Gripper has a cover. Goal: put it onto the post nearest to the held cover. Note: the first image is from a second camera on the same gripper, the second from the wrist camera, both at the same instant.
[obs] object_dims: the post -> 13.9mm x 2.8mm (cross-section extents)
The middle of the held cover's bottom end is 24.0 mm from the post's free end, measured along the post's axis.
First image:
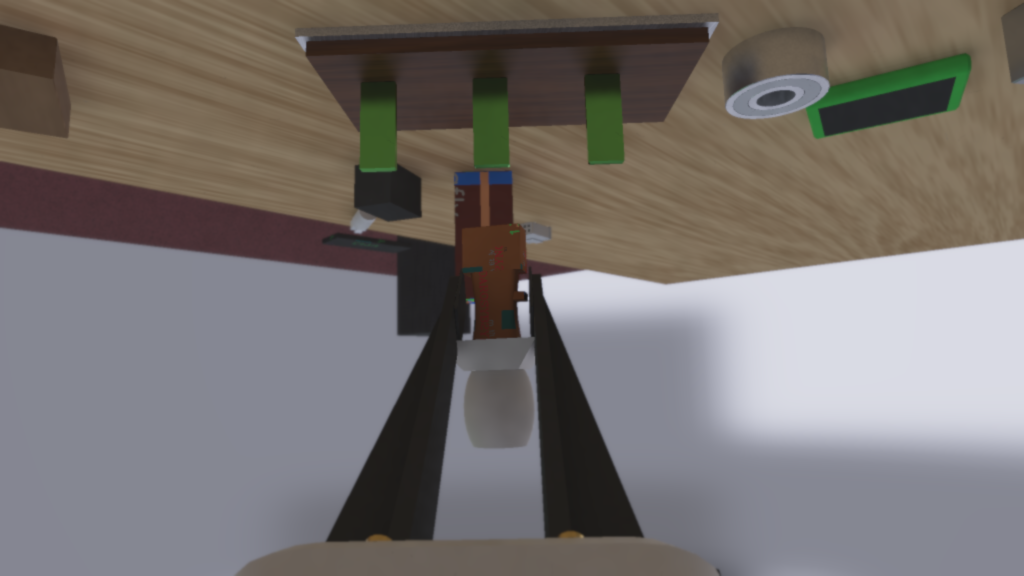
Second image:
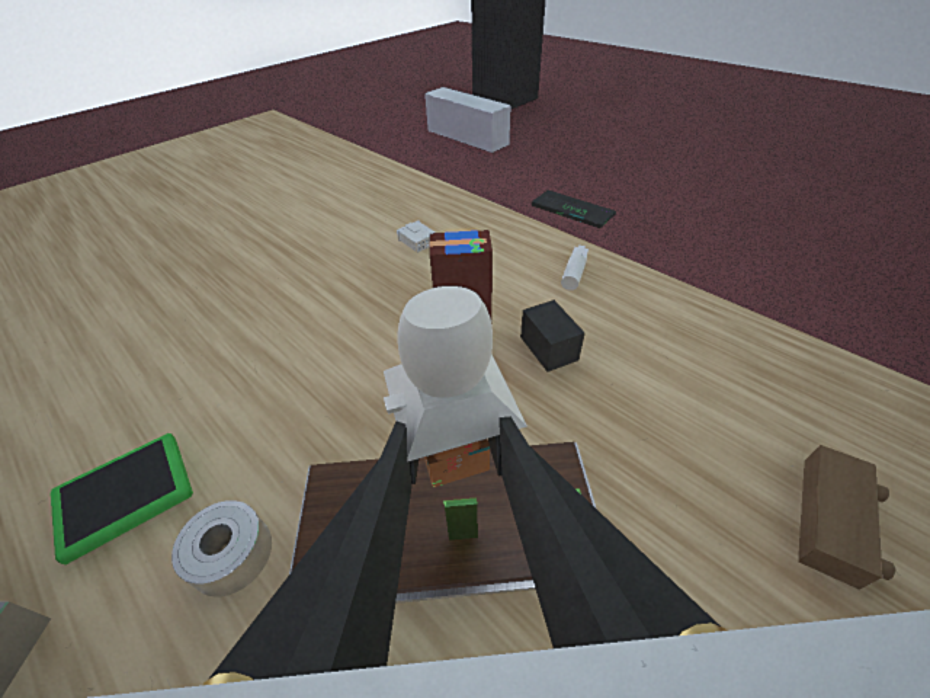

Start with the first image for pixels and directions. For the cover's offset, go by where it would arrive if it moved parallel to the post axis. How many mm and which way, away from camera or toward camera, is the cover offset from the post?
3.0 mm away from the camera.
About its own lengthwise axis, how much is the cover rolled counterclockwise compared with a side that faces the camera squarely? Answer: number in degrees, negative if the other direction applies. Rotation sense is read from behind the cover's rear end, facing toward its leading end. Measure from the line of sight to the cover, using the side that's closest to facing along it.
15
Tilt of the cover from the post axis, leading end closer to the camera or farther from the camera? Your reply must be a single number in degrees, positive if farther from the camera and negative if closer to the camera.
1
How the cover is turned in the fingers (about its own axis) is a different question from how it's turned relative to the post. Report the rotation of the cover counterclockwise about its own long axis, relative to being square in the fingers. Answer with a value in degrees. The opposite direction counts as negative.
13
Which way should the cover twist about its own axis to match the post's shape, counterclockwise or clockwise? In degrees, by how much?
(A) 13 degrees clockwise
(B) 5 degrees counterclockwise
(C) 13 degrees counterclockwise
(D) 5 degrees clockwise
A
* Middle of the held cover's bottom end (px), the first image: (494, 229)
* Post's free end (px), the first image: (491, 167)
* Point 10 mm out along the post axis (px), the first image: (492, 192)
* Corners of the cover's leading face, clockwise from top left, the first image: (461, 228), (519, 222), (526, 230), (470, 235)
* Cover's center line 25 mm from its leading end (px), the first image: (495, 292)
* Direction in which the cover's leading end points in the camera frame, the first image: [-0.03, -0.99, 0.15]
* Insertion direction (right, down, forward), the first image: [-0.03, -0.99, 0.14]
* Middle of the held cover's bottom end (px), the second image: (457, 466)
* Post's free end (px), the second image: (460, 501)
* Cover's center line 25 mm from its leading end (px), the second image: (454, 430)
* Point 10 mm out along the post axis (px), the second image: (459, 490)
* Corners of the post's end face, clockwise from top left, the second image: (445, 501), (475, 498), (475, 501), (445, 504)
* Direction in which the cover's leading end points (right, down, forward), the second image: [0.03, 0.69, 0.72]
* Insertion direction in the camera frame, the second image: [0.03, 0.70, 0.71]
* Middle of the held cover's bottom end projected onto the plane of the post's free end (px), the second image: (459, 494)
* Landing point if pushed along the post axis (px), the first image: (492, 170)
